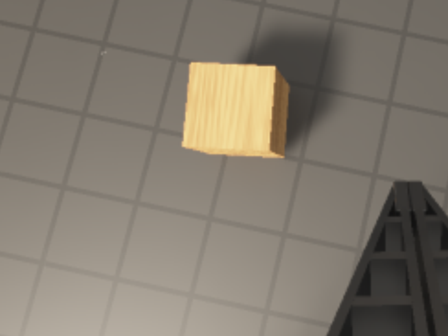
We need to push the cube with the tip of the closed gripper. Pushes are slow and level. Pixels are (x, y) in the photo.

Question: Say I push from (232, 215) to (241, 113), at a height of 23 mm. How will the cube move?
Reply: It slides along with almost no turn.
